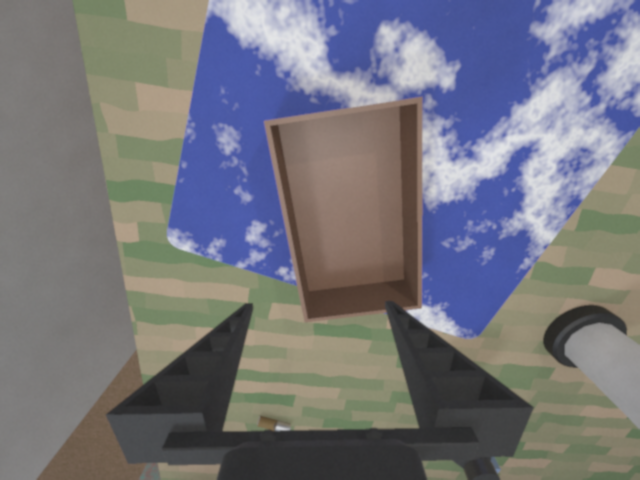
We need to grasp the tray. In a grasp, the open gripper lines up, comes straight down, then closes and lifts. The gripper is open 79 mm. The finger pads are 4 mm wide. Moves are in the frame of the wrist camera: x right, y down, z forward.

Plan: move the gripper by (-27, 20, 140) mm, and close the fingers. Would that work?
Yes

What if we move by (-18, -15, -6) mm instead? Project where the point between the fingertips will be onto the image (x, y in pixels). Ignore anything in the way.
(287, 280)

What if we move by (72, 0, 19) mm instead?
(427, 298)

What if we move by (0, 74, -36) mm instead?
(319, 479)

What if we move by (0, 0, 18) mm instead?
(319, 298)

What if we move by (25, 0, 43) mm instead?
(353, 291)

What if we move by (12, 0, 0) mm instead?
(339, 304)

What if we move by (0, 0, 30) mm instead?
(319, 294)

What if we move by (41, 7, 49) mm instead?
(372, 299)
